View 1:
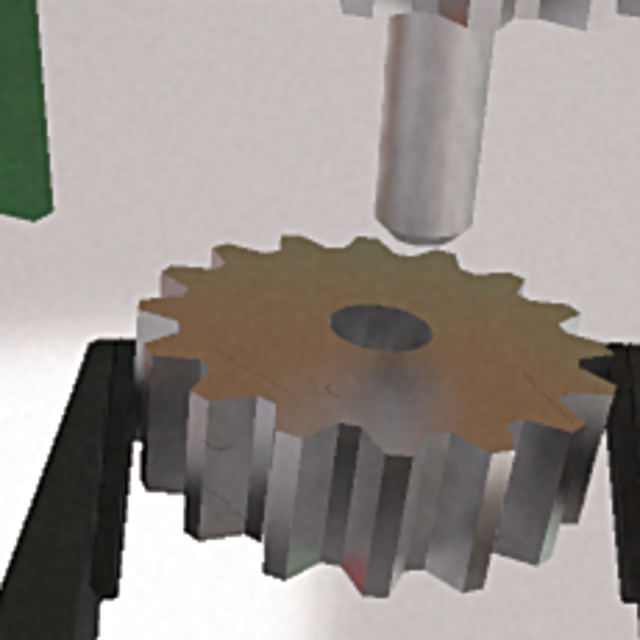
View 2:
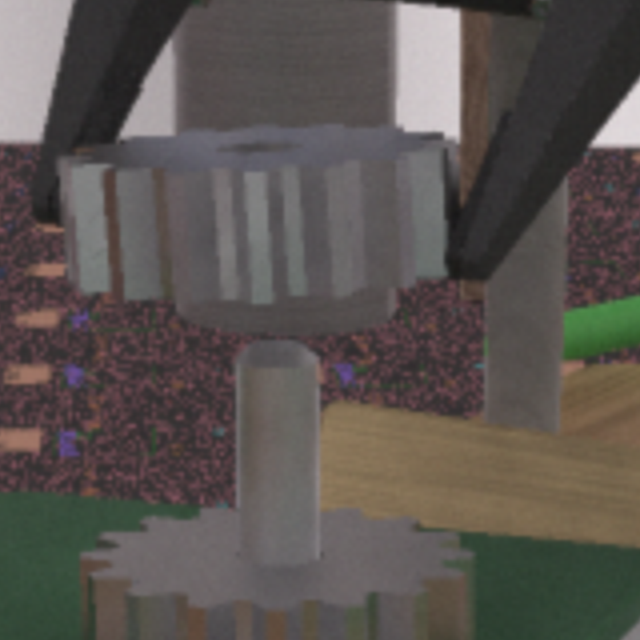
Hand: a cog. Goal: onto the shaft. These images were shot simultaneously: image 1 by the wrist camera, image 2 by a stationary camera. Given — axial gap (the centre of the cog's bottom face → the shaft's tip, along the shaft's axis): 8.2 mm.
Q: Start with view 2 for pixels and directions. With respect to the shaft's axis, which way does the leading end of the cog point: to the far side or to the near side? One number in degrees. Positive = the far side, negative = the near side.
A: -3
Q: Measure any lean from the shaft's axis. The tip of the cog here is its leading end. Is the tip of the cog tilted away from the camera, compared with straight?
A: No
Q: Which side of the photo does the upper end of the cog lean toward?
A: The left.
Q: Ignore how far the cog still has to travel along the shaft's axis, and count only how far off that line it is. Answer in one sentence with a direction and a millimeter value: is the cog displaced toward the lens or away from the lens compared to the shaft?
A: It is displaced 9 mm away from the lens.
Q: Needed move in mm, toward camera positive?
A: 9 mm
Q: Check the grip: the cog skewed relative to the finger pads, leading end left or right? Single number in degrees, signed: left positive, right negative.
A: -7
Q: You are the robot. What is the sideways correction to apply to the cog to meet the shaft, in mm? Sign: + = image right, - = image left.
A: +1 mm
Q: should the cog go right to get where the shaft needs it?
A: yes
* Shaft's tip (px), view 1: (421, 234)
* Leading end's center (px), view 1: (380, 327)
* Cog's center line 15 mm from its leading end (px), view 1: (363, 440)
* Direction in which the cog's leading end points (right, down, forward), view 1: [0.14, -0.86, -0.50]
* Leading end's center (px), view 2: (267, 272)
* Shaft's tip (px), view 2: (276, 344)
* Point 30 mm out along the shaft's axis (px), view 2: (274, 122)
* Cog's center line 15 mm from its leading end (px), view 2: (260, 162)
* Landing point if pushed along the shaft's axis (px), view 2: (268, 330)
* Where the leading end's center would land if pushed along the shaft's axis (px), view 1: (386, 260)
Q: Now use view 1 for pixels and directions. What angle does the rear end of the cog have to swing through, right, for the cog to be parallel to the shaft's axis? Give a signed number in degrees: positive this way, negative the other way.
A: +4
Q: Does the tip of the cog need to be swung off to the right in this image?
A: No.
